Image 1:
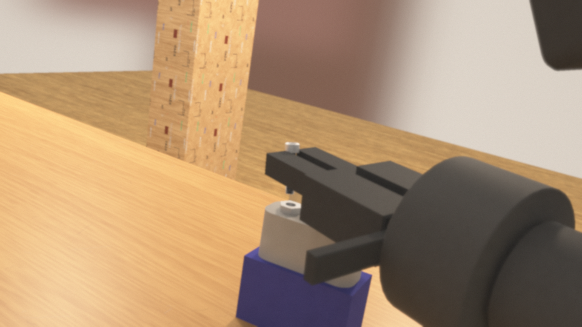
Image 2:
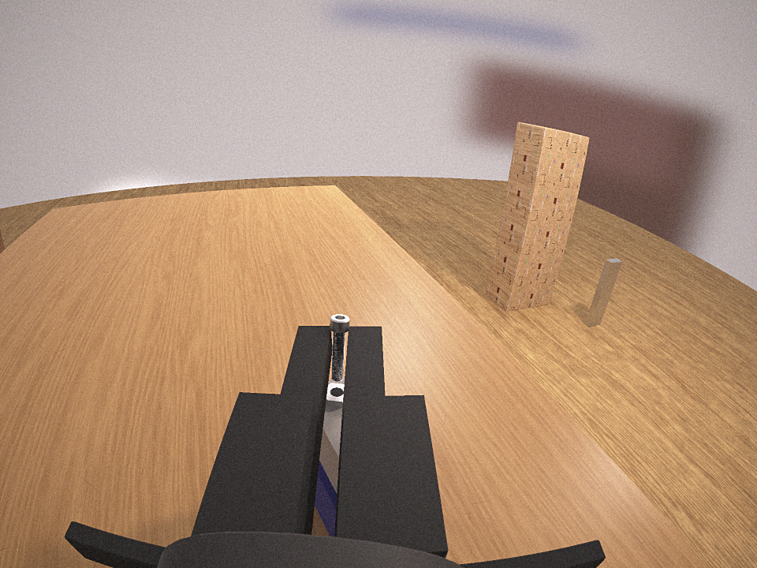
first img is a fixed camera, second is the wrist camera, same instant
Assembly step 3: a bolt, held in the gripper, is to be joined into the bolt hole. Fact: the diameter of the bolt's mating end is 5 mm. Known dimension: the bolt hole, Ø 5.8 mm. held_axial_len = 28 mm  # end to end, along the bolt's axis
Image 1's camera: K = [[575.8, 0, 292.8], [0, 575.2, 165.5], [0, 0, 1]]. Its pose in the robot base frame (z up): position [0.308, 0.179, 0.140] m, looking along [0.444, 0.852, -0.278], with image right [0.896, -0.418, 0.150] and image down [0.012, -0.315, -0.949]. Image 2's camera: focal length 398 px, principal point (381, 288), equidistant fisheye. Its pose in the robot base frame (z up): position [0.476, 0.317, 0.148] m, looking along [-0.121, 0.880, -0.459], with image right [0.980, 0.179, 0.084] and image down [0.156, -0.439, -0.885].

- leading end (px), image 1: (289, 193)
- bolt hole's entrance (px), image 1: (290, 204)
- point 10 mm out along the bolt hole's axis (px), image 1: (293, 187)
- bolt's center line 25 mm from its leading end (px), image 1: (292, 147)
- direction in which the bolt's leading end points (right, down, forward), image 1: [-0.05, 0.99, 0.15]
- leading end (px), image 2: (337, 378)
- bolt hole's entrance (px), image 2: (336, 392)
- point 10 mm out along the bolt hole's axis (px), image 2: (337, 373)
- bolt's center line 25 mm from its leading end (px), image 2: (339, 323)
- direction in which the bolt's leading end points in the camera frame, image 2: [-0.09, 0.95, 0.30]
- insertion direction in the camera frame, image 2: [-0.08, 0.88, 0.46]
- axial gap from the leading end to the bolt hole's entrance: 5.4 mm
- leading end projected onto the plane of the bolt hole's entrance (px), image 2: (336, 388)
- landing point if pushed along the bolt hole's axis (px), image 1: (288, 202)
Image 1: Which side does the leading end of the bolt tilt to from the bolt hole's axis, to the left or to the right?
right
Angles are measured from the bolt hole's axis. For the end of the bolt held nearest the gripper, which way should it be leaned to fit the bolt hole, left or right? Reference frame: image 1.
right
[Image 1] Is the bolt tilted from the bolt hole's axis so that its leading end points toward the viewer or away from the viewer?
toward
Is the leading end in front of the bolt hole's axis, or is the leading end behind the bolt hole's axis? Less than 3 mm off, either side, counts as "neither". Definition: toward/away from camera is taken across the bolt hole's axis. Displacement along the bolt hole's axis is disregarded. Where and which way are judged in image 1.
neither
